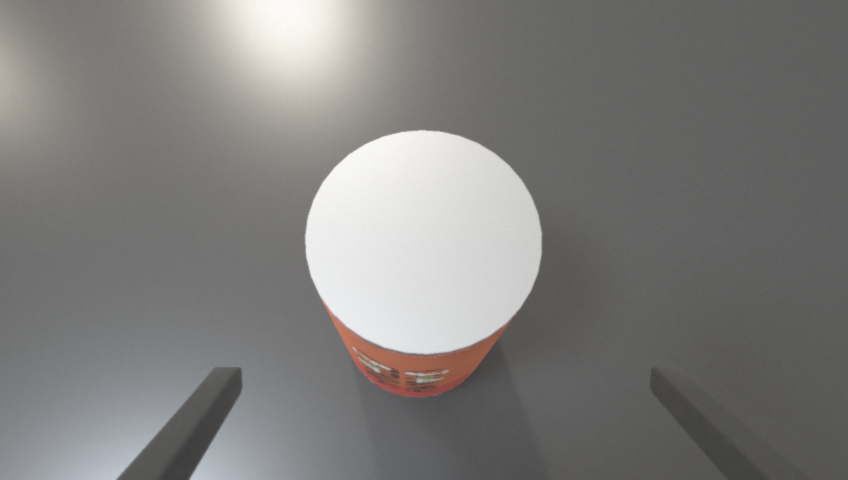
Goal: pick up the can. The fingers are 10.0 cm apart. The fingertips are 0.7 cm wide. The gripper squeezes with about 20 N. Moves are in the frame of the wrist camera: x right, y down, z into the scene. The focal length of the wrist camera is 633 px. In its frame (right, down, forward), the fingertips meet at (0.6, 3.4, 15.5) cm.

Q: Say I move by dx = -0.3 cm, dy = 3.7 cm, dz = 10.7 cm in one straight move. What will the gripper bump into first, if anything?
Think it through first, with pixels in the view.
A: Path of the gripper's tip: (447, 378) to (431, 412)
Height above the table: 13.1 cm to 1.8 cm
Nothing is in the way.
Answer: Nothing

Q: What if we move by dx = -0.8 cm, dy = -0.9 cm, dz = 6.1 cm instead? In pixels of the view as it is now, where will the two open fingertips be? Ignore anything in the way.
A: (271, 313) and (564, 313)

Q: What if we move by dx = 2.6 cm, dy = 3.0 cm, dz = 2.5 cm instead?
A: (359, 466) and (710, 464)
